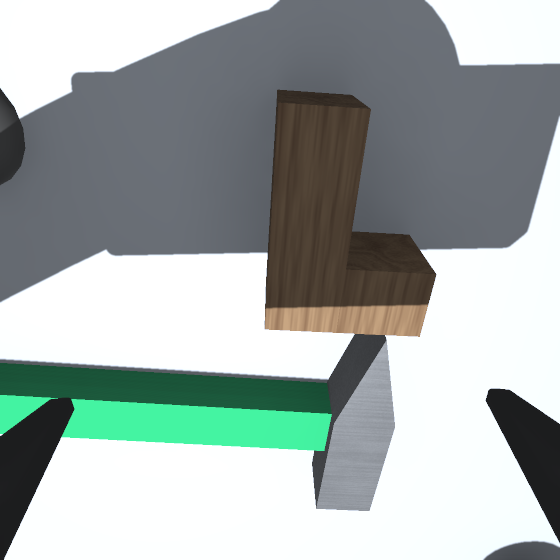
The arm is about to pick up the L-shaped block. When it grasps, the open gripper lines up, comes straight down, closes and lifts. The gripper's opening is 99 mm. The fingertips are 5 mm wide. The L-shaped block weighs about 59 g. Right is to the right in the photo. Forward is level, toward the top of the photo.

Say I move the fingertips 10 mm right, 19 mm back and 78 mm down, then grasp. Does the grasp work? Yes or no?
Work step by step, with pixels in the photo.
Open fingertips: (182, 301) and (421, 296)
Their height above the table: 10 mm
Way in: clear.
The fingers overlap it by 24 mm from their tips.
They meet a corner or a slope.
That's too steep for friction to hold.
Answer: No

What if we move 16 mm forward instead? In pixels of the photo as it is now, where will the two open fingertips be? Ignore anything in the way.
(56, 350) and (503, 341)

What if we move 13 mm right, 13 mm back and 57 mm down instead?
(179, 315) and (448, 310)
